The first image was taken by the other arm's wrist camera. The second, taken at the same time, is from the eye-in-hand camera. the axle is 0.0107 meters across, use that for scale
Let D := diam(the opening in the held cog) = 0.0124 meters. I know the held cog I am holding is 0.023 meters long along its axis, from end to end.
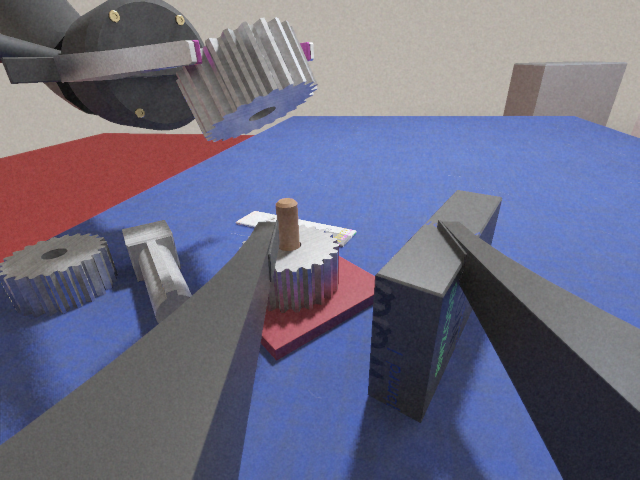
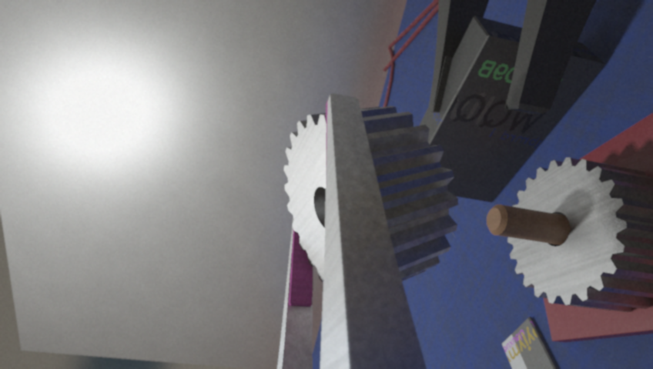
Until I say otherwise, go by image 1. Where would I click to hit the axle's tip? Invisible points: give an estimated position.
[286, 200]
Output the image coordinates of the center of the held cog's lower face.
[262, 114]
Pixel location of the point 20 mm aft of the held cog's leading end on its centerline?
[240, 67]
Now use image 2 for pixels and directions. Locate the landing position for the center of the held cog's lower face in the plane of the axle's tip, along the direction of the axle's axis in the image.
[509, 210]
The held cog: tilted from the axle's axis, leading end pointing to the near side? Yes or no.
no
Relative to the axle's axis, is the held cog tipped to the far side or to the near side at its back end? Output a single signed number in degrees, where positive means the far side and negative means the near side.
-22
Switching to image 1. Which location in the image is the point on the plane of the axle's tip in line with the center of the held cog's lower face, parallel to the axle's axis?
[271, 205]
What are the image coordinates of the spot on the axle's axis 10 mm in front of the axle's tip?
[284, 180]
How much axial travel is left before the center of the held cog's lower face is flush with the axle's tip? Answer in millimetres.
40.6 mm
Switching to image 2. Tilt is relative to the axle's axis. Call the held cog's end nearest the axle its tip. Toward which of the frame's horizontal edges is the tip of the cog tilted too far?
Toward the top edge
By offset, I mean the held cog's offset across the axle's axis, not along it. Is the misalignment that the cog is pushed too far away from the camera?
No
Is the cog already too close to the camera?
Yes
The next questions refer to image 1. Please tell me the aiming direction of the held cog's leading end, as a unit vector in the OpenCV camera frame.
[0.43, 0.89, 0.16]
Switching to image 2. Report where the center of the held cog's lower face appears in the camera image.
[390, 190]
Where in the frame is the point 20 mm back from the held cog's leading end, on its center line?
[334, 205]
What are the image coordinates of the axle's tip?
[493, 219]
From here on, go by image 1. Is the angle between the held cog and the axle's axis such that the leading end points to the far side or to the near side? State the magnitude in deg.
near side, 20 deg
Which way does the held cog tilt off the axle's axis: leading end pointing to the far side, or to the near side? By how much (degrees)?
near side, 20 deg
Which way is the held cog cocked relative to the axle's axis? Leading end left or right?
right
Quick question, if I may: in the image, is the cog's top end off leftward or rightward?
It is off 21° leftward.
